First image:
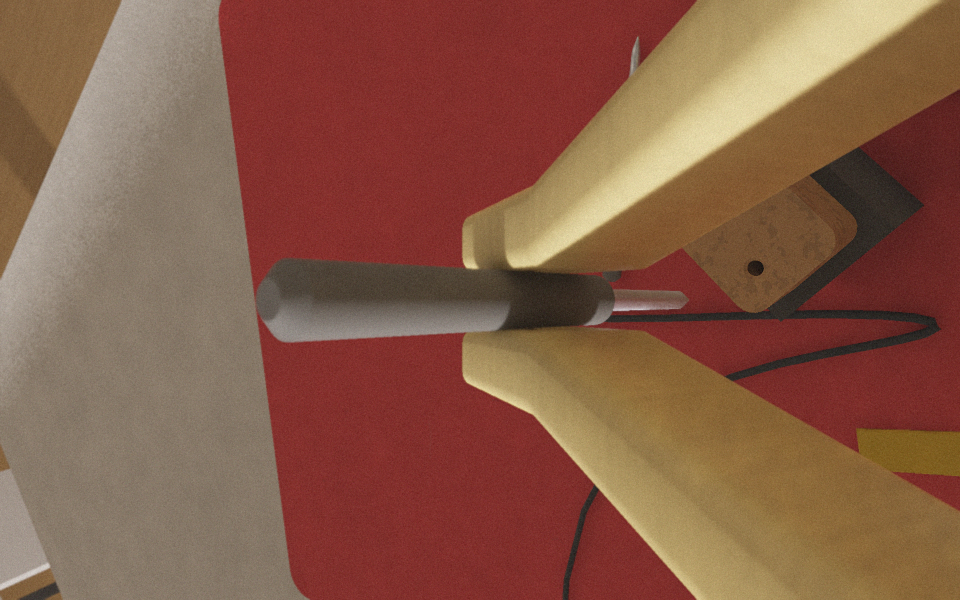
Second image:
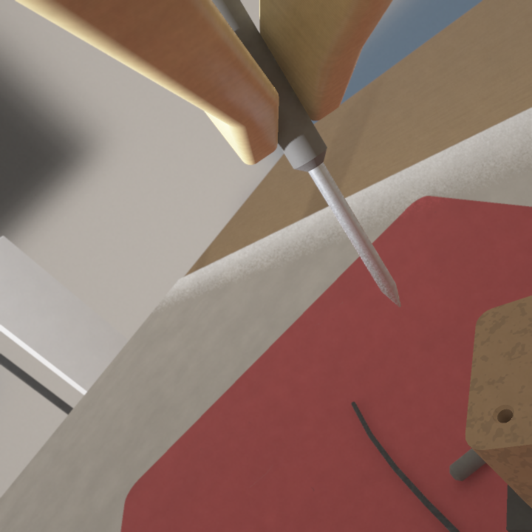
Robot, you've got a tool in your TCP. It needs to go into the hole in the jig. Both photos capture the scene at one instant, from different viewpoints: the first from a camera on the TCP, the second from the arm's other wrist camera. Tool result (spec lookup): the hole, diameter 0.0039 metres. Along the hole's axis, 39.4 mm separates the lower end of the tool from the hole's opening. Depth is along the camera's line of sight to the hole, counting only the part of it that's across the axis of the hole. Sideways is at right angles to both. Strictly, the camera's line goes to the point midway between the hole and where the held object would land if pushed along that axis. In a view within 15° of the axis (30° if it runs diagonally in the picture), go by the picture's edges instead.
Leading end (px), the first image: (687, 299)
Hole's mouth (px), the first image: (754, 268)
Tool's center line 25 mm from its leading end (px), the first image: (631, 299)
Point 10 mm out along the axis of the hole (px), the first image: (741, 275)
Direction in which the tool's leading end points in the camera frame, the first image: [0.63, 0.00, 0.78]
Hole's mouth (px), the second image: (503, 414)
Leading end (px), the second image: (400, 306)
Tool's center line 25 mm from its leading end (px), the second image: (343, 213)
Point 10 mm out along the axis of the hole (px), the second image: (479, 389)
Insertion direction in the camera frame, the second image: [0.69, 0.68, 0.27]
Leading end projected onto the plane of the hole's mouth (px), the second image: (498, 411)
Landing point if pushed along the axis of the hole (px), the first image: (747, 269)
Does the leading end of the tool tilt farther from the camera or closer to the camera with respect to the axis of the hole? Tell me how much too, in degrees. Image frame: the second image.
3° closer
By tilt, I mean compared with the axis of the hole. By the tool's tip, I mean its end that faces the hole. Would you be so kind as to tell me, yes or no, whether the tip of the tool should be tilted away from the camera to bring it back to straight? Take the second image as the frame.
Yes
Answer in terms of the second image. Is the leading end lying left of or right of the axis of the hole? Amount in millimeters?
0.4 mm left
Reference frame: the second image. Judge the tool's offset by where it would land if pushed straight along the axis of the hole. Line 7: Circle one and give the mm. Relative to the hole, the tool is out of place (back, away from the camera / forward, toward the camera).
Back, away from the camera, 1.6 mm
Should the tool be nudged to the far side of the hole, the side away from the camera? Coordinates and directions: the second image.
No
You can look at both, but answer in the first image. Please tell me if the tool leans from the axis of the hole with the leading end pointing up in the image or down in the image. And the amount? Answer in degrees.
10° down
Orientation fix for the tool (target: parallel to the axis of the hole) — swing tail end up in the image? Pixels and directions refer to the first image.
No
